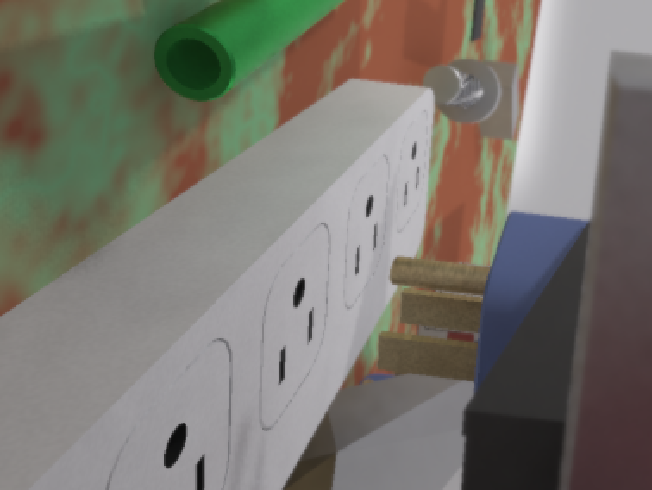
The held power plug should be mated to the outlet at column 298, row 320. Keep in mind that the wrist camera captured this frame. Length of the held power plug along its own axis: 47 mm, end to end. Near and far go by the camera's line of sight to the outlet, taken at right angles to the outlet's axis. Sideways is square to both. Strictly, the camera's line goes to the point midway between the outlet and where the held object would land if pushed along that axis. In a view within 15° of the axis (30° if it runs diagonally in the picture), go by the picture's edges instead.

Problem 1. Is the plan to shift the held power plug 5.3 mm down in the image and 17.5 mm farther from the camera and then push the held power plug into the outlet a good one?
Not yet. Twist the held power plug 3 degrees clockwise, as seen from its rear end. Then make that move, and slide it straight in.
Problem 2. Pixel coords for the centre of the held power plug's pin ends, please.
(391, 300)
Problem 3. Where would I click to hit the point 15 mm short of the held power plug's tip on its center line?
(477, 311)
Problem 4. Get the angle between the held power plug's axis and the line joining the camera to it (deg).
77
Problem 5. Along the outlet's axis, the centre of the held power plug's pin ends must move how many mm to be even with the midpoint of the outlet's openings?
20.8 mm
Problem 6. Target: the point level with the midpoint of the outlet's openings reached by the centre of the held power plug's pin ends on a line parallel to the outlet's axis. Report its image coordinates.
(272, 285)
